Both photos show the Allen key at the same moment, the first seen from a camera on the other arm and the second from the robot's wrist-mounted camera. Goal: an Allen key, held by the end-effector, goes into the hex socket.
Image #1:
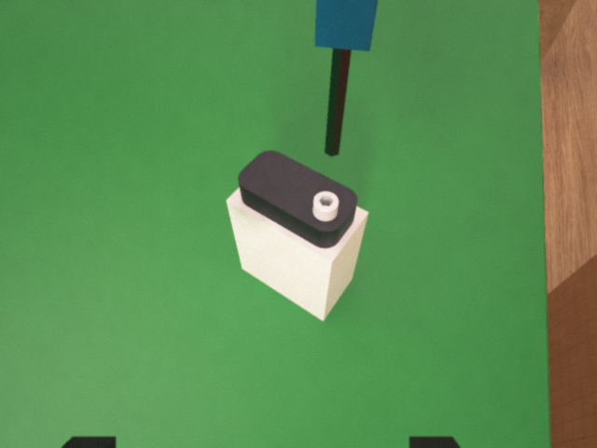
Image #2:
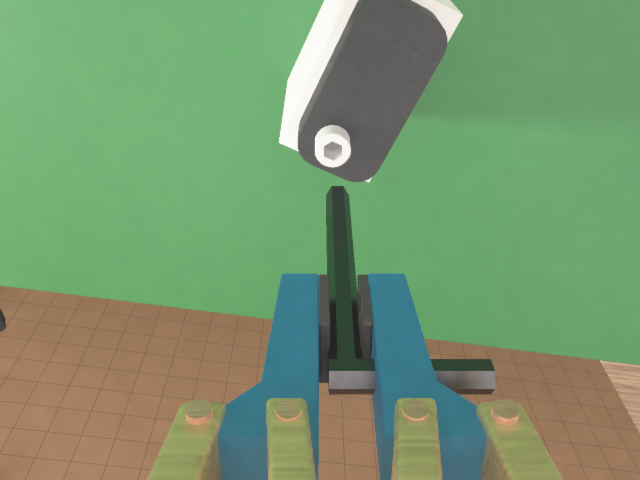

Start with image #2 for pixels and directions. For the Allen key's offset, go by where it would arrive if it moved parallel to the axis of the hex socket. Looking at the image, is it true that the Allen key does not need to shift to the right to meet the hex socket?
Yes

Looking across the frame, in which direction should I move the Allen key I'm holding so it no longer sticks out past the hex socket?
To the left.

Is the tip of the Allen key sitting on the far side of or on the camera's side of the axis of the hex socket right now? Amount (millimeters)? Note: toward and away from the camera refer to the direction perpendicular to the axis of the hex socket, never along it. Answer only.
Far side, 0.4 mm

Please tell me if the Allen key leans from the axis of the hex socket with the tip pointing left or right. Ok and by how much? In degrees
0 degrees
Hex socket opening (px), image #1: (326, 200)
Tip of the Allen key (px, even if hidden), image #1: (332, 151)
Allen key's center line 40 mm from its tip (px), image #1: (340, 70)
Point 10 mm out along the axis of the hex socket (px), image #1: (327, 188)
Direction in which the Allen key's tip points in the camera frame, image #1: [0.00, 0.57, 0.82]
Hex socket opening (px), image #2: (332, 151)
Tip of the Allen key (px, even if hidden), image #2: (337, 194)
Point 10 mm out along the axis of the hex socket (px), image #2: (333, 162)
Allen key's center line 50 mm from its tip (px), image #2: (341, 285)
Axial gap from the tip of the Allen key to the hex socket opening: 33.8 mm
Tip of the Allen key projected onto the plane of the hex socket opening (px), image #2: (335, 152)
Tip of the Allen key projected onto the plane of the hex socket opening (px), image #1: (327, 199)
